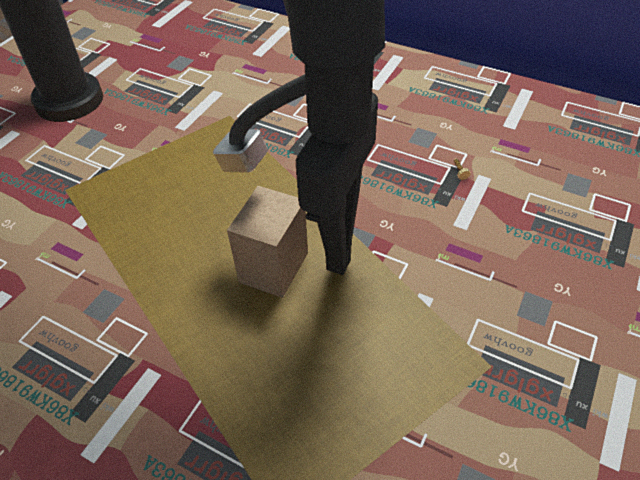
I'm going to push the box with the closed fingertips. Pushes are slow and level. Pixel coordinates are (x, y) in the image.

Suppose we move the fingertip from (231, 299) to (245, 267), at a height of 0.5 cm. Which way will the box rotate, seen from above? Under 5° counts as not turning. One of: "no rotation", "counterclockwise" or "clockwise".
clockwise
